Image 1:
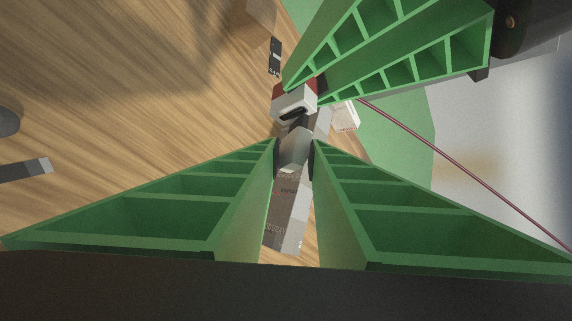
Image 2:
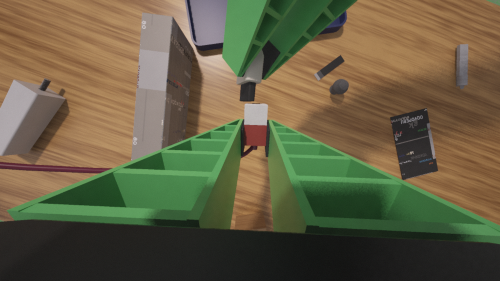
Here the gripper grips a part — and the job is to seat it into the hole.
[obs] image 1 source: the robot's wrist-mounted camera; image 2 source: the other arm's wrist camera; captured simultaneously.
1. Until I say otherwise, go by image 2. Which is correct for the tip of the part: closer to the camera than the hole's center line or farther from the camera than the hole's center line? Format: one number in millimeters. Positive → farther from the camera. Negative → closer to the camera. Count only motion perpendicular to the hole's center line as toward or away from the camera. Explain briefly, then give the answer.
Image 2: tip at [246, 101], hole at [256, 103]
Image 1: tip at [299, 121], hole at [292, 114]
Let g be the gap along the axis, d the offset away from image 2's camera, and s the offset to the right in image 2
s ≈ -6.2 mm
In image 2 it looks 1.3 mm out along the axis: 1.0 g + 0.02 d = 1.3
In image 1 it looks 4.3 mm across the axis (right is positive): -0.73 d - 0.68 s = 4.3
Solving: g = 1.3 mm, d = -0.1 mm
Answer: -0.1
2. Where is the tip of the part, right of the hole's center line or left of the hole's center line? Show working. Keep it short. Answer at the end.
Tip at [246, 101], hole at [256, 103]
Gap along the axis ≈ 1.3 mm
Pushed straight in, it lands at [246, 103]
Its miss has a component of 9.8 px left
Scale that way ≈ 1.59 px/mm
Offset = 9.8 / 1.59 = 6.2 mm
Answer: left
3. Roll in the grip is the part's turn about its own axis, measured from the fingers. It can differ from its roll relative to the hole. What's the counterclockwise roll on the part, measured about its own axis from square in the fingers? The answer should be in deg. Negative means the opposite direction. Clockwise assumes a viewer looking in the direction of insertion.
-29
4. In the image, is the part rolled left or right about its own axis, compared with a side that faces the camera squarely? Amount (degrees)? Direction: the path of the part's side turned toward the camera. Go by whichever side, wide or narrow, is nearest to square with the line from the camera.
right, 19°
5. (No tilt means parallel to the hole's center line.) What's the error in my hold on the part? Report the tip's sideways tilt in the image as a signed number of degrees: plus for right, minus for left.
-4°
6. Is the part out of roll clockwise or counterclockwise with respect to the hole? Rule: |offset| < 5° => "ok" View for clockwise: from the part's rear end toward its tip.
counterclockwise
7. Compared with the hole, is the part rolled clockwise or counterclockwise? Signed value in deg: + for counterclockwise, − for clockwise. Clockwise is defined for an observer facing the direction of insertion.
22
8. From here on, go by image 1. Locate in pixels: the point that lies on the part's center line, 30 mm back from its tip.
[290, 166]
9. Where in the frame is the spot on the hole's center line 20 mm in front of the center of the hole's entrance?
[289, 144]
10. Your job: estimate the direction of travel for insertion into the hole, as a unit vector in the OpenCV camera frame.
[0.09, -0.91, 0.40]
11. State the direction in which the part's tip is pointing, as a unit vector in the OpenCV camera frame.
[0.17, -0.90, 0.40]
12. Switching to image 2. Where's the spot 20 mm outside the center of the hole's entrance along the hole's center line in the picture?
[257, 69]
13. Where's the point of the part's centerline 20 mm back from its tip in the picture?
[249, 67]
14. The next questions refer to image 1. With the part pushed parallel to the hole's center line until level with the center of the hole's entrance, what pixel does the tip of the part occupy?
[299, 119]
